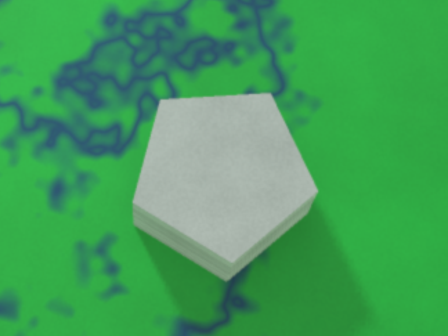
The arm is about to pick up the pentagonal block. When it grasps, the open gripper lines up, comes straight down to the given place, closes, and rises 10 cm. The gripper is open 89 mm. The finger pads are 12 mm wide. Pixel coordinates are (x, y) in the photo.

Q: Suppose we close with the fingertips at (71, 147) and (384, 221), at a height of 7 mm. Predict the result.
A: It's held firmly, and lifts cleanly.
